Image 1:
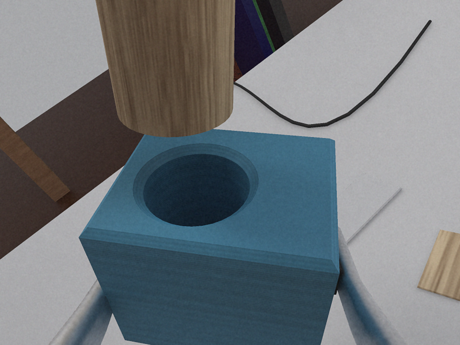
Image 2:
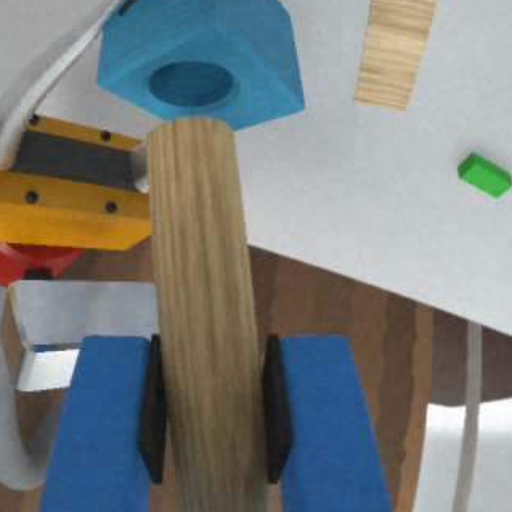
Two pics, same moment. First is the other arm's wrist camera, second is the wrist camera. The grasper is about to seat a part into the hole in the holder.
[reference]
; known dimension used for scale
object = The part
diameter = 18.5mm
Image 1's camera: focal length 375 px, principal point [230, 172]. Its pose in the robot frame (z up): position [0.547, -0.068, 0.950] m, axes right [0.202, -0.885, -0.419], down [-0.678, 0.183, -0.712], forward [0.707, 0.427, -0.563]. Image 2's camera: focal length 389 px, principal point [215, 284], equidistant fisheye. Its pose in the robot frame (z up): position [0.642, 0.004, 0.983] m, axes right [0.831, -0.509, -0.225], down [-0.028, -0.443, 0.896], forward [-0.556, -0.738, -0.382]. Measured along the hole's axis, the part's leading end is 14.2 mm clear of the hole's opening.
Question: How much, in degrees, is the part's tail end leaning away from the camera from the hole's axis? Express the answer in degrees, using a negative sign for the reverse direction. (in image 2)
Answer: 0
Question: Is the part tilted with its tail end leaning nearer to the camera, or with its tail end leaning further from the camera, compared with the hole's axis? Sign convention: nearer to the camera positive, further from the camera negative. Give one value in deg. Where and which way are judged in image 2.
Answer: 0
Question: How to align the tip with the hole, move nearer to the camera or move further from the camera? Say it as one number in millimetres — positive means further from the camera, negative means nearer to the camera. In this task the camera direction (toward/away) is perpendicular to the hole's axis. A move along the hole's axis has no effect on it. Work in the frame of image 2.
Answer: 3
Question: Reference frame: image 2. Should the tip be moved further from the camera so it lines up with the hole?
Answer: yes
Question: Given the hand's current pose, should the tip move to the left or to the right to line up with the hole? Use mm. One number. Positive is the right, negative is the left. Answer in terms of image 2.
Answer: 0
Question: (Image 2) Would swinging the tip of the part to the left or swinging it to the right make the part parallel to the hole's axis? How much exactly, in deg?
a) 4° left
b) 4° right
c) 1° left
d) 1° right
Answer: b
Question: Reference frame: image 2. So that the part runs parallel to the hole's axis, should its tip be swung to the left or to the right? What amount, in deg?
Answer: right, 4°
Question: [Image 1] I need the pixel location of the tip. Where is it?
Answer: [176, 106]
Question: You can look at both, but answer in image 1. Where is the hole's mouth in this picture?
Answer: [196, 180]
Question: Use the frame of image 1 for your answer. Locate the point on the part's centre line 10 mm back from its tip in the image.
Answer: [170, 45]
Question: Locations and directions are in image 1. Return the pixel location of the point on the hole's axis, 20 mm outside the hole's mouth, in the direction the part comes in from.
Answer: [183, 78]
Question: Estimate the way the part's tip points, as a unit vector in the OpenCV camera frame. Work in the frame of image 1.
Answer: [-0.01, 0.79, 0.61]
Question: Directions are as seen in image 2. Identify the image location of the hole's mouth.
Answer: [190, 90]
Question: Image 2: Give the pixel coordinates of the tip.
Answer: [190, 138]
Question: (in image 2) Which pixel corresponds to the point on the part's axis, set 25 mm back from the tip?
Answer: [200, 255]
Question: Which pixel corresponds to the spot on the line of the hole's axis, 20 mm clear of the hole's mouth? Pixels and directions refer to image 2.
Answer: [191, 168]
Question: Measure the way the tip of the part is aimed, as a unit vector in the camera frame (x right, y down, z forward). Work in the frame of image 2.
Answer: [-0.10, -0.99, 0.10]
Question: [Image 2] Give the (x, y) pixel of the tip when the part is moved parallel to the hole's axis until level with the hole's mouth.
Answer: [189, 84]
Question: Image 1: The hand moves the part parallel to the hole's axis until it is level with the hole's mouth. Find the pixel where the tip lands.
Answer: [185, 173]
